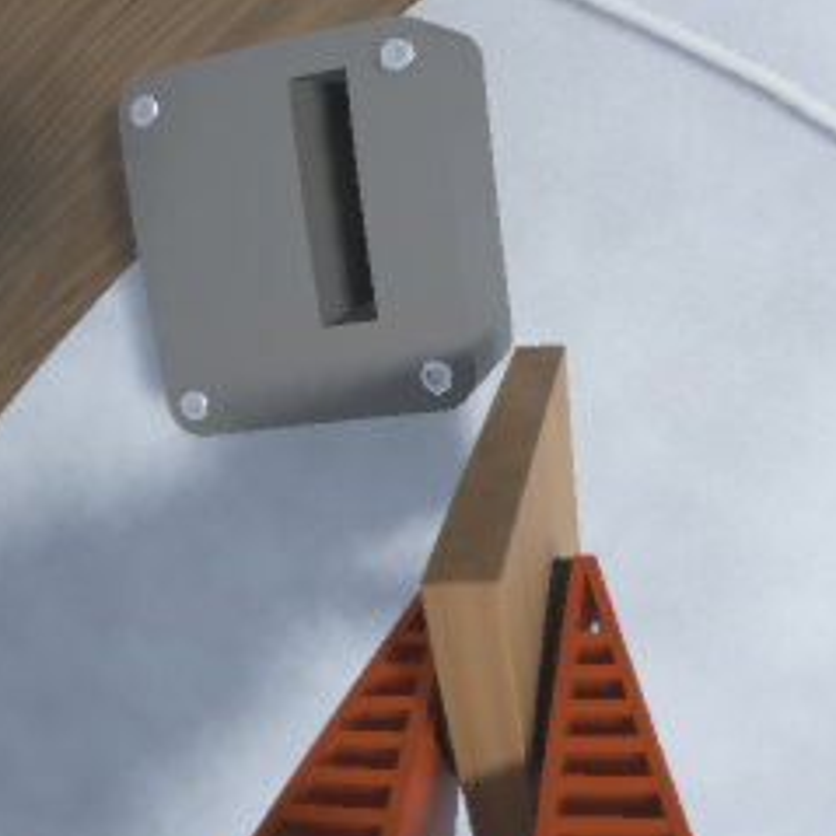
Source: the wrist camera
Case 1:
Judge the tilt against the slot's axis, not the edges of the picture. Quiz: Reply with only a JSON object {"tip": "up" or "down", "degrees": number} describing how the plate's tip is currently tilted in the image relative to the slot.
{"tip": "up", "degrees": 6}
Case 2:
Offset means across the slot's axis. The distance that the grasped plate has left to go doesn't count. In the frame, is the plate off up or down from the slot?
down
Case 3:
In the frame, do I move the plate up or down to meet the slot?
up
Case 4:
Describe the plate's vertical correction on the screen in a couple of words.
Move it up
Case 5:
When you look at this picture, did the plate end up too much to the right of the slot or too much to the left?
right
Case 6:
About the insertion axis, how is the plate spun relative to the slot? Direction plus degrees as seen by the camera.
CW 4°
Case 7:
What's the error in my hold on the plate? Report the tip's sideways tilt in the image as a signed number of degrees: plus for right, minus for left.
-3°
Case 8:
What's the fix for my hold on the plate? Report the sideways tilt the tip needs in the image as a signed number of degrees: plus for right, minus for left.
3°
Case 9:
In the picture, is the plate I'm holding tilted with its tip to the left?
Yes
